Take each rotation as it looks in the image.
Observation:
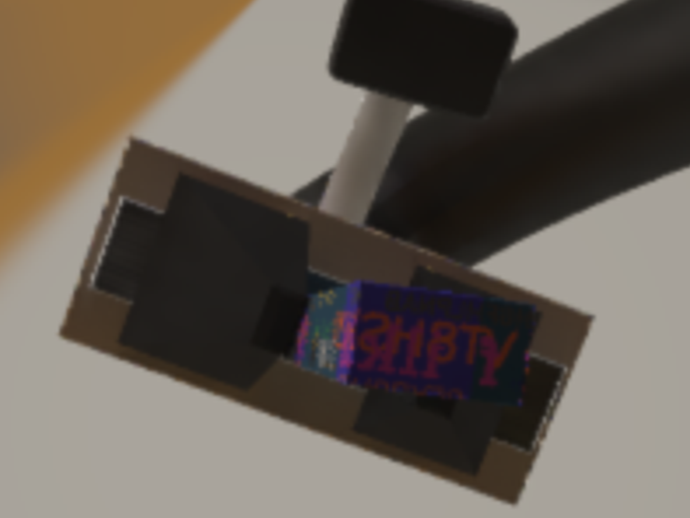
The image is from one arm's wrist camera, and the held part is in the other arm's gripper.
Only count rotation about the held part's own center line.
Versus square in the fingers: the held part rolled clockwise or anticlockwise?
Anticlockwise
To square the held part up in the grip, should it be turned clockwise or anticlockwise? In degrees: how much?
13° clockwise
